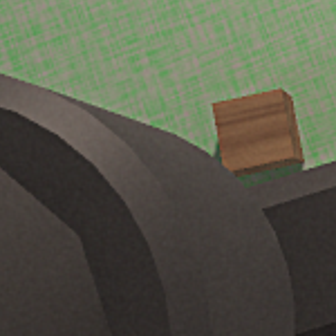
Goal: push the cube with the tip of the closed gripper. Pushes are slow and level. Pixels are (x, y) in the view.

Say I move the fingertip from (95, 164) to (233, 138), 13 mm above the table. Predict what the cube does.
It slides along with almost no turn.
